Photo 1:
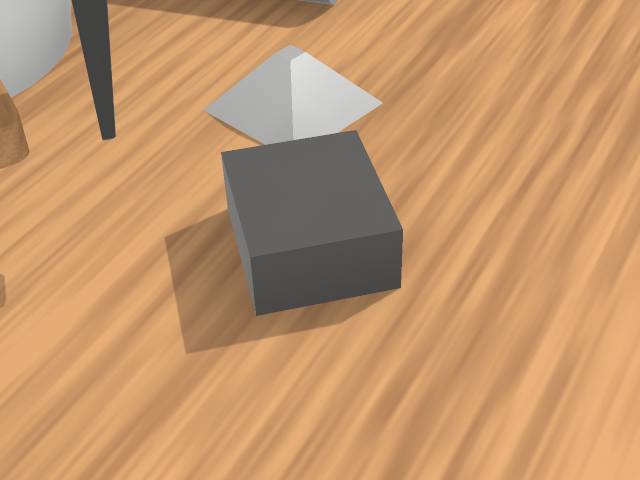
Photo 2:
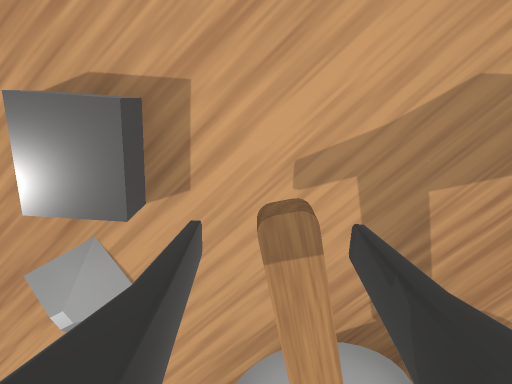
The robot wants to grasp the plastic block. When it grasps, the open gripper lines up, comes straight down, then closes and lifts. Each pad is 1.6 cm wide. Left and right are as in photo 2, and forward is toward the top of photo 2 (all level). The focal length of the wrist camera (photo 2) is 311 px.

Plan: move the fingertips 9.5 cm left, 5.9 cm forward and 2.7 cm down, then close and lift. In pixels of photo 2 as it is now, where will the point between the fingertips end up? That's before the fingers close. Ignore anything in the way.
[61, 91]

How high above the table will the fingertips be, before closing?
1.9 cm

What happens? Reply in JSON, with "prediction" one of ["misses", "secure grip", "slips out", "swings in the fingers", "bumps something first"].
{"prediction": "secure grip"}

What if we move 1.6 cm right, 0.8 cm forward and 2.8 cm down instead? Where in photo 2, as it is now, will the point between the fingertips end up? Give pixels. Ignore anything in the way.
[304, 198]

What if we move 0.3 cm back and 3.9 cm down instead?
[271, 212]

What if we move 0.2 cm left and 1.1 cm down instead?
[271, 227]

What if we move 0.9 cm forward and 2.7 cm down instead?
[273, 198]

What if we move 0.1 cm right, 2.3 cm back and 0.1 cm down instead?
[277, 285]
